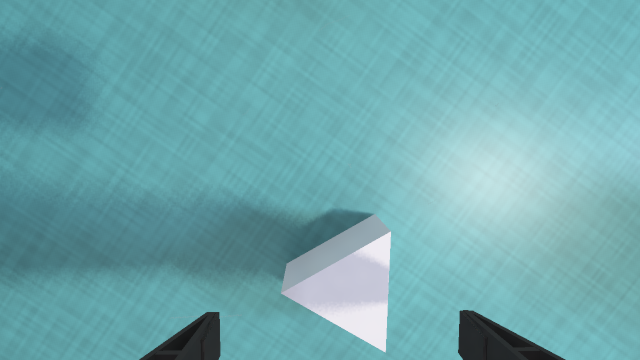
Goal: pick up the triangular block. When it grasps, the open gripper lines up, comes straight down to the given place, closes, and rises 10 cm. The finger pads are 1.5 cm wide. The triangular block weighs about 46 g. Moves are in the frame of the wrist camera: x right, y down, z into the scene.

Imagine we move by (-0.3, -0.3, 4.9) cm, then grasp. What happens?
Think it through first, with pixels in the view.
Open fingertips: (241, 283) and (414, 282)
Their height above the table: 2.9 cm
Way in: clear.
The fingers overlap it by 1.2 cm from their tips.
Width at the pads: 4.6 cm
Once gripped, the pads press on it head-on.
Weight: about 46 g
Center of mass: (348, 276), 0.8 cm horizontally from the middle of where it's gripped
The pads can hold that.
Answer: It's held firmly, and lifts cleanly.
